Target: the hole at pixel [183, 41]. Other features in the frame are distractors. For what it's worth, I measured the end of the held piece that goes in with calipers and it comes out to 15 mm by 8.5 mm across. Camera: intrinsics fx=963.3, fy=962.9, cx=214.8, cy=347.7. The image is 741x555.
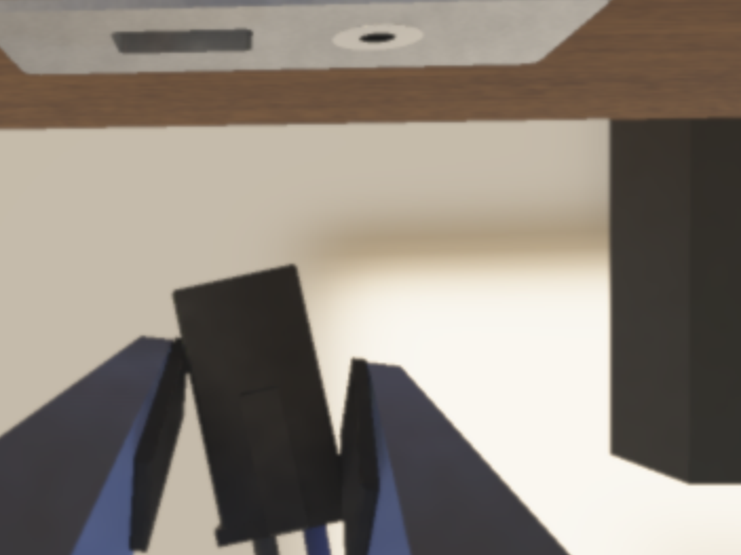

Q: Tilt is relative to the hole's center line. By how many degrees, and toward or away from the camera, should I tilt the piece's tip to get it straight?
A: 8.9 degrees, toward the camera.
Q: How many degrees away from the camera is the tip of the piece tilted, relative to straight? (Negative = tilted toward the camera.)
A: 8.9°
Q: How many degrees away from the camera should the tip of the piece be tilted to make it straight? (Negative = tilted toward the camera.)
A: -8.9°
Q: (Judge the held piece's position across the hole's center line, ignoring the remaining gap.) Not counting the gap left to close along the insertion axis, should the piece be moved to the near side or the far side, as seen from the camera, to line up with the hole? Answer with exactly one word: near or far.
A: near
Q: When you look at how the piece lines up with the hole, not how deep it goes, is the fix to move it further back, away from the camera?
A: No
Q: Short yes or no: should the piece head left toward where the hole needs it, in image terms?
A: Yes
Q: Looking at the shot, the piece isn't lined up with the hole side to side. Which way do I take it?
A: Left
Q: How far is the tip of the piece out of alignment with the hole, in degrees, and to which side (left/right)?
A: 11.2 degrees, left
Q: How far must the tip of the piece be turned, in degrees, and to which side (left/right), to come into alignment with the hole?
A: 11.2 degrees, right
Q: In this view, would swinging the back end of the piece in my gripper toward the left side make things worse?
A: No
